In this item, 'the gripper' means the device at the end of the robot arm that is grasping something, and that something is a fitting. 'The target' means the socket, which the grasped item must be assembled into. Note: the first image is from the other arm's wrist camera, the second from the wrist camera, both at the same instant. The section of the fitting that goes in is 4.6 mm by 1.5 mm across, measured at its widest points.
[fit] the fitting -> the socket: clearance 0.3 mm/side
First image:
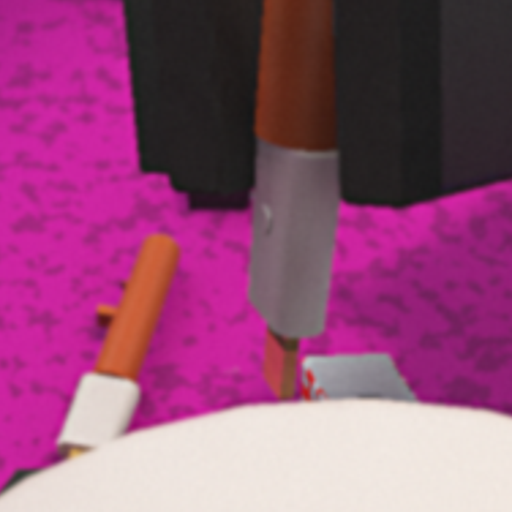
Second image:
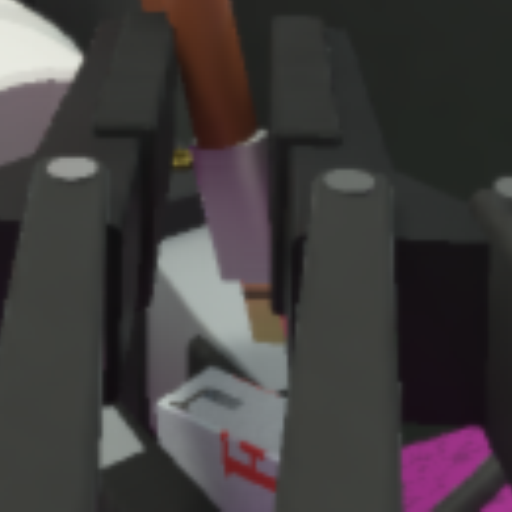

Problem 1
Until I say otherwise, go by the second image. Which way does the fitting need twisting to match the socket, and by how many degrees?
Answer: Clockwise, 12°

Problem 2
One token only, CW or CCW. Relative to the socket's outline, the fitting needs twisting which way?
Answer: CW

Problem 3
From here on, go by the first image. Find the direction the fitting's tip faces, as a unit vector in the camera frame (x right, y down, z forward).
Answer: [-0.11, 0.81, 0.58]

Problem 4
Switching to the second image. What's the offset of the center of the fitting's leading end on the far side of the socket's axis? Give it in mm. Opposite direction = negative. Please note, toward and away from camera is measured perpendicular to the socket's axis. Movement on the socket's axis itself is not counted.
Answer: 6.9

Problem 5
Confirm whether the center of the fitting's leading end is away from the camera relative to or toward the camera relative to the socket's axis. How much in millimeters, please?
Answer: Away, 6.9 mm

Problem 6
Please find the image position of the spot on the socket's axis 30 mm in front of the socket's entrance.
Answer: (200, 135)

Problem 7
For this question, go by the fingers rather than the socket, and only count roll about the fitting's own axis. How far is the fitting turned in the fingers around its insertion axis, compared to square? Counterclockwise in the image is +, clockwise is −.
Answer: -30°

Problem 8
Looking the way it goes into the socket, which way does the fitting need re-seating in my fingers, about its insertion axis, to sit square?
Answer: Counterclockwise

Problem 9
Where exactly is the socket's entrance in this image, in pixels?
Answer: (222, 399)

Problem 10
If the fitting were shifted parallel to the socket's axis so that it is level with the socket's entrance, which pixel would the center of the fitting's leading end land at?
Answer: (274, 362)

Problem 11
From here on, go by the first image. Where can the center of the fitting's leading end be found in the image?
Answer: (277, 387)

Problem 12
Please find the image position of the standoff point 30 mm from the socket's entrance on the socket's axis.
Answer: (389, 83)

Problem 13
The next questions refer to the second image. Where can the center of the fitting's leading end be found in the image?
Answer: (272, 340)

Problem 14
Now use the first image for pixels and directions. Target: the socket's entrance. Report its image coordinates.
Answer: (373, 405)

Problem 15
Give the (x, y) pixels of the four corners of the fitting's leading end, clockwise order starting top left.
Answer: (262, 376), (276, 374), (293, 399), (279, 400)

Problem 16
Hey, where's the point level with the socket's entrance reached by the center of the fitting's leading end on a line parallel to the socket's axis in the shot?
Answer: (277, 411)

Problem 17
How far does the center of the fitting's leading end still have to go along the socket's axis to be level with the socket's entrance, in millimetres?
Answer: 2.5 mm

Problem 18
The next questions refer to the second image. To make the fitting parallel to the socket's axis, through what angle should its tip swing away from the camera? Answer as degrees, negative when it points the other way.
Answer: 3

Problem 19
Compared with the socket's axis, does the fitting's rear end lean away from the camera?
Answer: Yes

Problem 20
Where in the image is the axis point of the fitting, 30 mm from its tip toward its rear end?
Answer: (216, 90)

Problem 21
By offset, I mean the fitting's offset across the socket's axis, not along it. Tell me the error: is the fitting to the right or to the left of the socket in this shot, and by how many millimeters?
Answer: To the right, 6.5 millimeters

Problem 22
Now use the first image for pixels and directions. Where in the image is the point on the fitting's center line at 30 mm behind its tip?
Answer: (309, 64)
